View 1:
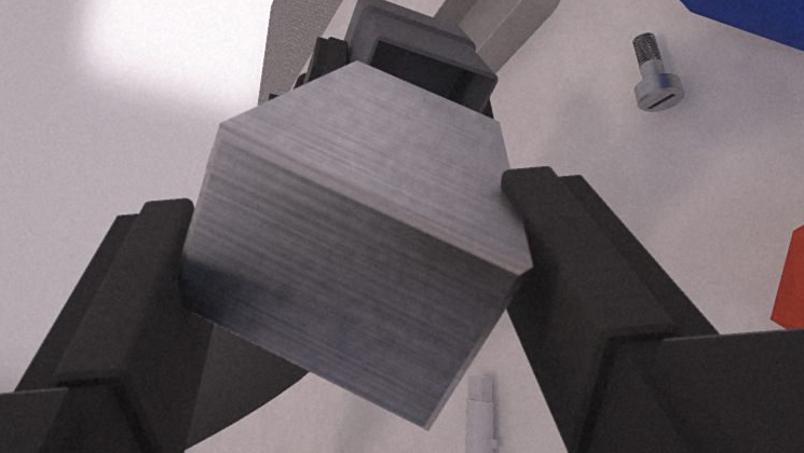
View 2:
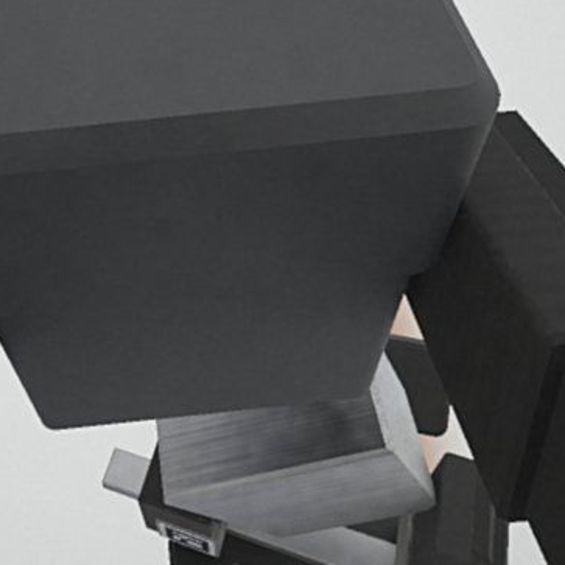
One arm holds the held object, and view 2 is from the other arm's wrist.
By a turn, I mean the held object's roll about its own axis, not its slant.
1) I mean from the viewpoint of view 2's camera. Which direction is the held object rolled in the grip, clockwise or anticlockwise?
anticlockwise
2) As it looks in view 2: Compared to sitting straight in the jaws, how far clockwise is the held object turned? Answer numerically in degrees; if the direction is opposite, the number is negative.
-26.5
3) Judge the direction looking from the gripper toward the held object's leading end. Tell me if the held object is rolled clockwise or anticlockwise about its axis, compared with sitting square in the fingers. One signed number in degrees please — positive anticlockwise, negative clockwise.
-26.5
